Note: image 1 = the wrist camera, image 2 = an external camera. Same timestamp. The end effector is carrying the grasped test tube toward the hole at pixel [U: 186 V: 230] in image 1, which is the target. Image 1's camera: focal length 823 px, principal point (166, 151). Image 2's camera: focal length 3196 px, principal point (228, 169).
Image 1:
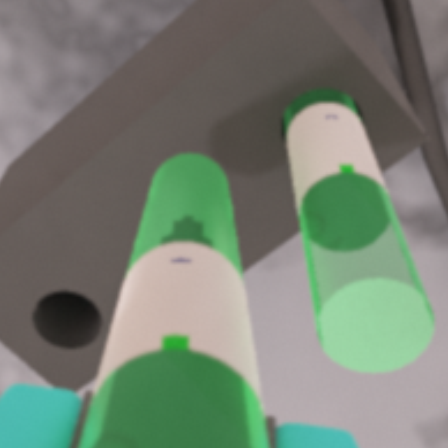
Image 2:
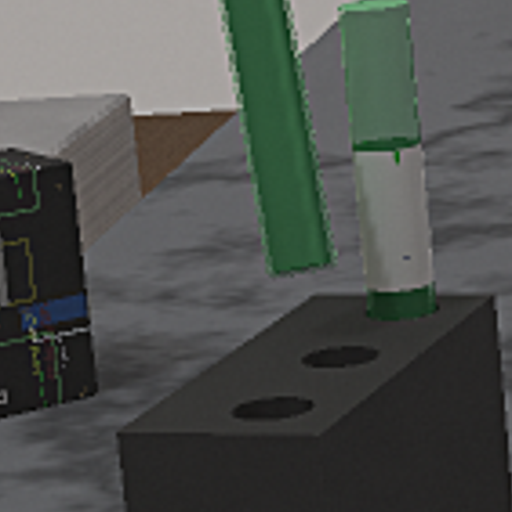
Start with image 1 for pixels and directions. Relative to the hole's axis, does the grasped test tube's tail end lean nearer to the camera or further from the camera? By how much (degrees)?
14 degrees nearer
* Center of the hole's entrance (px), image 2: (340, 357)
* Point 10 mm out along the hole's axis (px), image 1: (183, 257)
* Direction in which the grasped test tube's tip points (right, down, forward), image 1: [0.04, -0.17, 0.98]
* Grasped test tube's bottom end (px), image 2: (303, 273)
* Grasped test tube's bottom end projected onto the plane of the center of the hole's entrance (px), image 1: (193, 158)
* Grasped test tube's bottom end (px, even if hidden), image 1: (190, 189)
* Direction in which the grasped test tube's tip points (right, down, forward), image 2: [0.18, 0.98, -0.05]
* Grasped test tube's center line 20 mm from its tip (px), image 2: (283, 165)
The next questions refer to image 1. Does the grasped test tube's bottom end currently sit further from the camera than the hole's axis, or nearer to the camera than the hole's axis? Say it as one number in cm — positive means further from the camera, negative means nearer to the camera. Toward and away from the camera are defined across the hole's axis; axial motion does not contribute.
-1.5
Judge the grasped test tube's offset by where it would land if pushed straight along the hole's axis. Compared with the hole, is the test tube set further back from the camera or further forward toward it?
Further forward
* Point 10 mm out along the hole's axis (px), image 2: (335, 303)
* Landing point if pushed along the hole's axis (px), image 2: (310, 340)
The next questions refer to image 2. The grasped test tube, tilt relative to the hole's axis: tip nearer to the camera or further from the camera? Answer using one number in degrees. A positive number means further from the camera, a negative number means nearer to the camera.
-14
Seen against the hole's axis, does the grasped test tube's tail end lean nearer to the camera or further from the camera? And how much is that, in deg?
14 degrees further
